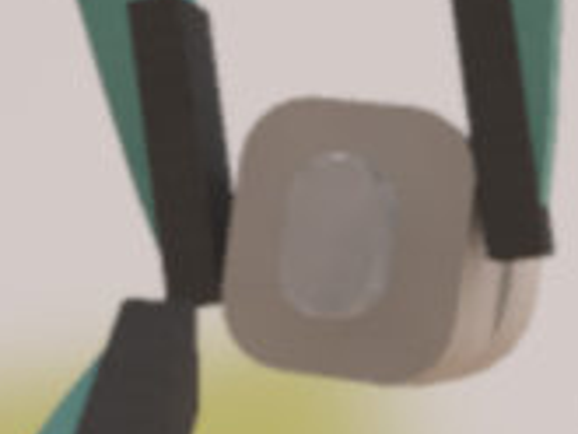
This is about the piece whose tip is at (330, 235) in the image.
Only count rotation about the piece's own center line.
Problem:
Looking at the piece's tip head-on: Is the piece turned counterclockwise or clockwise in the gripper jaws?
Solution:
Clockwise
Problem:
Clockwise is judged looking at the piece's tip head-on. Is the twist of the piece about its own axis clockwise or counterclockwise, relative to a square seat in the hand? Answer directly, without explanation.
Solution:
Clockwise
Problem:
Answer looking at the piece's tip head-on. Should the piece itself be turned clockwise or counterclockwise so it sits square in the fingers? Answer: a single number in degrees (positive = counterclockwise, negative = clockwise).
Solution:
15
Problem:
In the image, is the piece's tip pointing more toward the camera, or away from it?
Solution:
Toward
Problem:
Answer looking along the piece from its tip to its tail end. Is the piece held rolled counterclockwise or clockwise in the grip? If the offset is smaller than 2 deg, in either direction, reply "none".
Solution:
Clockwise
